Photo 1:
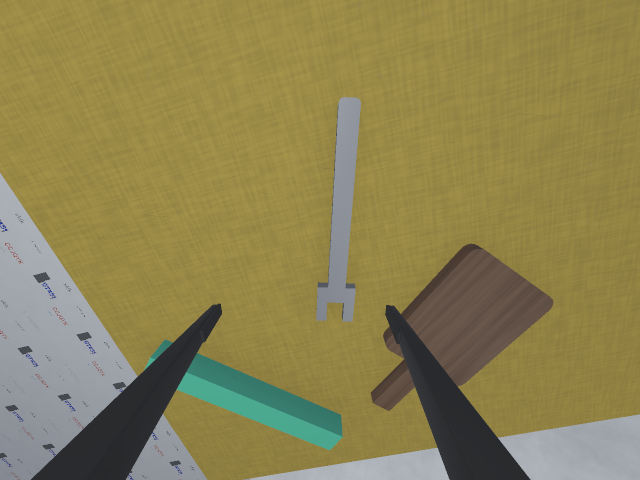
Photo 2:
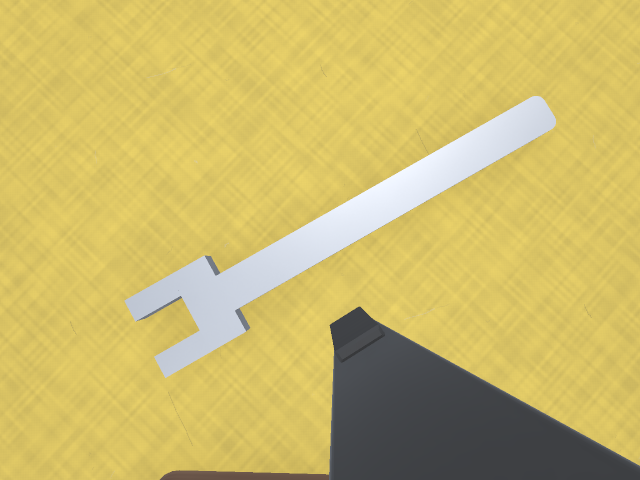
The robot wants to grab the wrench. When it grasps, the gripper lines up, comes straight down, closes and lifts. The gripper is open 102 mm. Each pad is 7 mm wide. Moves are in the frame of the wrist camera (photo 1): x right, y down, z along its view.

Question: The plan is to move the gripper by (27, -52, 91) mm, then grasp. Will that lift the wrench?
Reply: Yes.
